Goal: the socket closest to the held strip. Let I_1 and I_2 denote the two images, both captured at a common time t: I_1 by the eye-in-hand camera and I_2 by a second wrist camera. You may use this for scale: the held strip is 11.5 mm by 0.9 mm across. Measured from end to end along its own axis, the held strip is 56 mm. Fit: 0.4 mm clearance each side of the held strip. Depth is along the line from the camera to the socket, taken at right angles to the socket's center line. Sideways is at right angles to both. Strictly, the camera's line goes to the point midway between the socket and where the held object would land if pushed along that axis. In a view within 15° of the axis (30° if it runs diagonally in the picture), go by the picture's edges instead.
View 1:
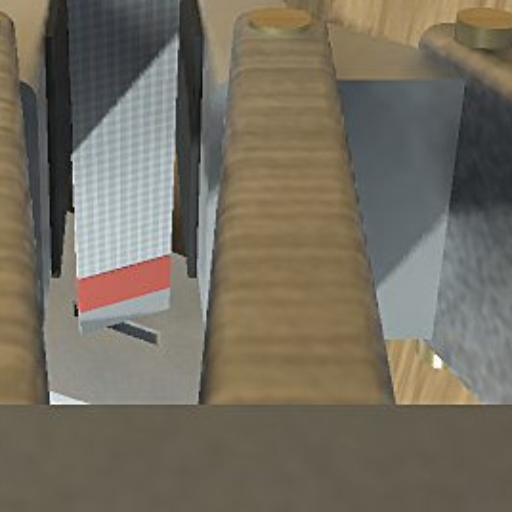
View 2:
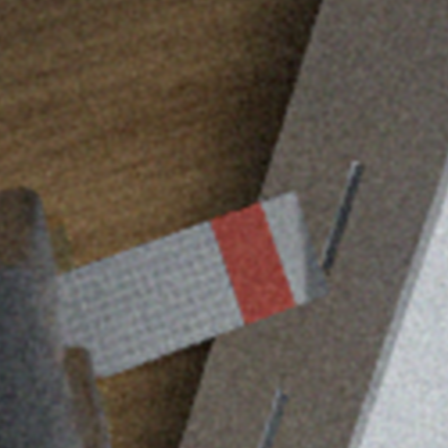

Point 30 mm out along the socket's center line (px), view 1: (246, 176)
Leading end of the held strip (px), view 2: (310, 241)

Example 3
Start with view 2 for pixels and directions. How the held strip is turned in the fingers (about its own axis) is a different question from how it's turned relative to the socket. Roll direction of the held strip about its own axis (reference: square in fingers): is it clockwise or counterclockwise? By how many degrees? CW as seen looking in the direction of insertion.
Counterclockwise, 19.8°
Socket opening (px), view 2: (340, 218)
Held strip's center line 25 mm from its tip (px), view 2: (97, 320)
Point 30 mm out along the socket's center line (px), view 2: (95, 173)

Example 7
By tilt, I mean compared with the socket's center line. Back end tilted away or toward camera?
away

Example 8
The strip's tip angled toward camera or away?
toward

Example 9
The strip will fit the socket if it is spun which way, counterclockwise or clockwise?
clockwise

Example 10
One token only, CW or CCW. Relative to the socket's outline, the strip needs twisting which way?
CW
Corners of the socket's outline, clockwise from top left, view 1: (75, 303), (158, 333), (159, 344), (75, 314)
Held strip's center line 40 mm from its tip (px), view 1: (124, 66)
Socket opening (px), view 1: (117, 324)

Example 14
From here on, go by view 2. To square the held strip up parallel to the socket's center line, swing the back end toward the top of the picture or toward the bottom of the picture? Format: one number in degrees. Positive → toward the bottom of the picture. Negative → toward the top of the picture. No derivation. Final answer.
-28.6

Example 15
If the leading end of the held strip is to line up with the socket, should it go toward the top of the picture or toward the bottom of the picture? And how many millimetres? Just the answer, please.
Up, 3.1 mm

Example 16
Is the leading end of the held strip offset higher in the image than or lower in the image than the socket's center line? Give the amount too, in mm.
Lower, 3.1 mm
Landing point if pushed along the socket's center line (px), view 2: (353, 249)
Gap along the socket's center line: 5.4 mm
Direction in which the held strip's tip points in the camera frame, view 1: [0.00, 0.76, 0.64]
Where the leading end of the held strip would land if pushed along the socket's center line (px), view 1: (103, 342)

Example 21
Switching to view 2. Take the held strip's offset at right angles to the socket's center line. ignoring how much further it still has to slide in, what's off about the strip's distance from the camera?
it's too close

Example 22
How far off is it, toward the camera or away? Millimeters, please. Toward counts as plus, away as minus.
+3.1 mm
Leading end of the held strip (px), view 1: (124, 318)

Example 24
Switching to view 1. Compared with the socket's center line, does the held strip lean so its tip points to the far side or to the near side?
Far side

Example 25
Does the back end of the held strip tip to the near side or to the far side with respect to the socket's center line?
Near side

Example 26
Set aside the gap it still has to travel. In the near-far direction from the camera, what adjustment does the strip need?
Move it farther from the camera.

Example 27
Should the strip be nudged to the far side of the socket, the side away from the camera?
Yes
